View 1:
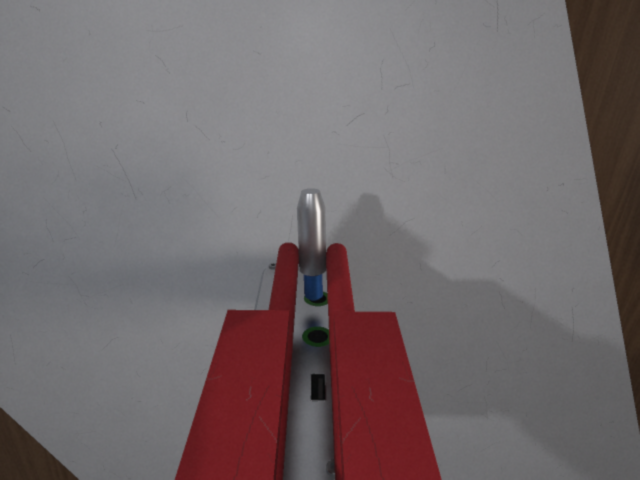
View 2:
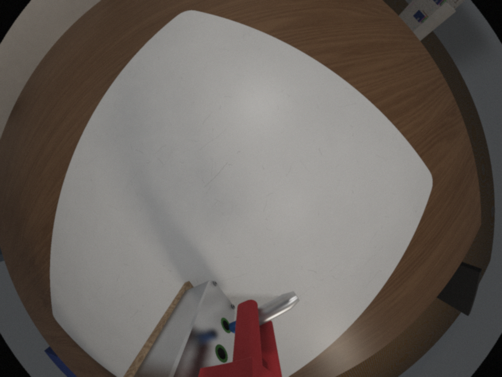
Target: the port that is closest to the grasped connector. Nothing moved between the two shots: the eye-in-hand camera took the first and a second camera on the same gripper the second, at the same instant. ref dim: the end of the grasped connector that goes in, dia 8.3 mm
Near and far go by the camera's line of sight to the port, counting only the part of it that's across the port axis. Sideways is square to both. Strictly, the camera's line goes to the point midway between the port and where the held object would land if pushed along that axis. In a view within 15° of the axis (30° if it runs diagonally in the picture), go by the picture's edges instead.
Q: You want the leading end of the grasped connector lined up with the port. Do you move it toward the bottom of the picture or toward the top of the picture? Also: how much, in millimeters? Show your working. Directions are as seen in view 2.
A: Leading end at (231, 328), port at (226, 325)
Gap along the axis ≈ 6.3 mm
Pushed straight in, it lands at (223, 331)
Its miss has a component of 4.9 px toward the bottom of the picture
Scale that way ≈ 1.33 px/mm
Offset = 4.9 / 1.33 = 3.7 mm
Answer: up, 3.7 mm
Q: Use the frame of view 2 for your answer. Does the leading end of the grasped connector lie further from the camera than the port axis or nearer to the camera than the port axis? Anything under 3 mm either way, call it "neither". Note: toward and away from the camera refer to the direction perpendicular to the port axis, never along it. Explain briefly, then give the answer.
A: View 2: leading end at (231, 328), port at (226, 325)
View 1: leading end at (313, 297), port at (317, 298)
Let g be the gap along the axis, d the offset away from view 2's camera, and s the offset downward in view 2
s ≈ 3.7 mm
In view 2 it looks 2.2 mm out along the axis: 0.89 g + 0.45 d - 0.01 s = 2.2
In view 1 it looks -1.8 mm across the axis (right is positive): 0.61 d + 0.8 s = -1.8
Solving: g = 6.5 mm, d = -7.8 mm
Answer: nearer
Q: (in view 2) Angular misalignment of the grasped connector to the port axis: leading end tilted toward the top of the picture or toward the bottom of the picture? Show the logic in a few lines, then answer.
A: Leading end at (231, 328)
30 mm back along its center line: (270, 310)
If it were straight, that would be at (271, 313)
The difference has a component of 2.5 px toward the top of the picture
At about 1.47 px/mm, that's 2.5 / 1.47 = 1.7 mm
Its rear end leans asin(1.7 / 30) = 3° that way, so its leading end points toward the bottom of the picture
Answer: down
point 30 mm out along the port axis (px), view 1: (318, 241)
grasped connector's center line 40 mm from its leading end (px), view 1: (311, 213)
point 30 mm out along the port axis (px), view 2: (262, 311)
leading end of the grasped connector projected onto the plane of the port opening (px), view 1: (313, 308)
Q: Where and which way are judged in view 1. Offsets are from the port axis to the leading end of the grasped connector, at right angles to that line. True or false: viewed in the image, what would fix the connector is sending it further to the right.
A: True
